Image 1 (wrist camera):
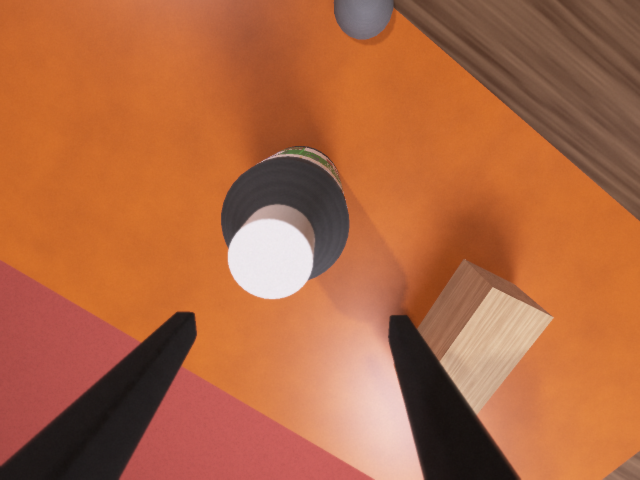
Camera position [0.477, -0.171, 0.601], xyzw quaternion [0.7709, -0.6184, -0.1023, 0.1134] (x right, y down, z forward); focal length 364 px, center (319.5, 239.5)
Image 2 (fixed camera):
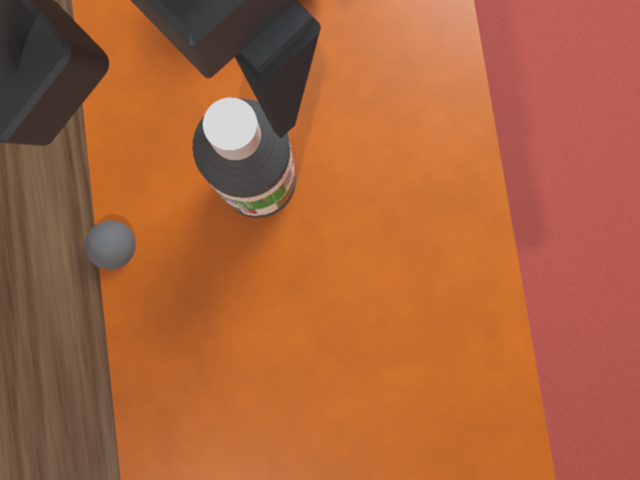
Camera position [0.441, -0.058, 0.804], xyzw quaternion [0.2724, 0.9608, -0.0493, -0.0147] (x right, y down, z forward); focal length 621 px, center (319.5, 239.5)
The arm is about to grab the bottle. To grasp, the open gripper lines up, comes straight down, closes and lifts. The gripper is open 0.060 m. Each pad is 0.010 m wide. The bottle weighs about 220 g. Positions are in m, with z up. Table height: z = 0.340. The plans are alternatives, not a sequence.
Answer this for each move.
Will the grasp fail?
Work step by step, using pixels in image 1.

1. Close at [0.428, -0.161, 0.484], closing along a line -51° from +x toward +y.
Open fingertips: [195, 299] and [347, 227]
Their height above the table: 0.144 m
Way in: clear.
The fingers overlap it by 0.005 m from their tips.
Width at the pads: 0.027 m
Once gripped, the pads press on it head-on.
Weight: about 220 g
Center of mass: [293, 205], 0.003 m horizontally from the middle of where it's gripped
The pads can hold that.
Answer: No.

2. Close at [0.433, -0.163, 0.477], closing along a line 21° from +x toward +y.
Open fingertips: [262, 161] and [293, 318]
Their height above the table: 0.137 m
Way in: clear.
The fingers overlap it by 0.012 m from their tips.
Width at the pads: 0.027 m
Once gripped, the pads press on it head-on.
Weight: about 220 g
Center of mass: [293, 205], 0.002 m horizontally from the middle of where it's gripped
The pads can hold that.
Answer: No.

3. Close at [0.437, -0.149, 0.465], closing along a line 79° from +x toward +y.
Open fingertips: [175, 188] and [321, 248]
Their height above the table: 0.125 m
Way in: clear.
The fingers overlap it by 0.024 m from their tips.
Width at the pads: 0.032 m
Once gripped, the pads press on it about 20° from head-on.
Weight: about 220 g
Center of mass: [293, 205], 0.003 m horizontally from the middle of where it's gripped
The pads can hold that.
Answer: No.
